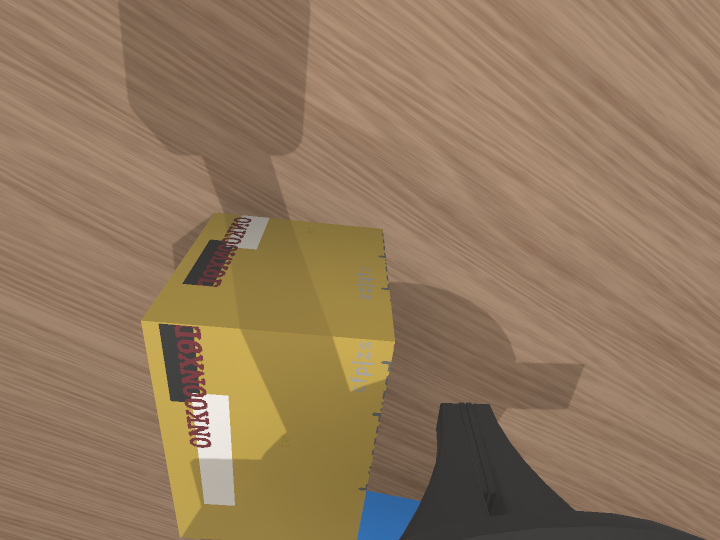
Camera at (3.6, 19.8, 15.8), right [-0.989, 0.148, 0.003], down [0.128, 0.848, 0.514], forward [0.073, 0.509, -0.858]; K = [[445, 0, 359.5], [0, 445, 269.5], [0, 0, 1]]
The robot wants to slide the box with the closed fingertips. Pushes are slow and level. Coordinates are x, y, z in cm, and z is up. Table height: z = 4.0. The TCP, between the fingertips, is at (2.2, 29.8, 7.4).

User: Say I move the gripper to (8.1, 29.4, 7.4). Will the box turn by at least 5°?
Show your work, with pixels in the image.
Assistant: The push goes from (462, 415) to (248, 426).
In the image, it goes mostly left.
The center of mass is at (284, 378). Projected to the push's height, it's at (279, 401).
The push's line passes below the center of mass.
Pushing left, below the center of mass, turns it clockwise.
Answer: Yes
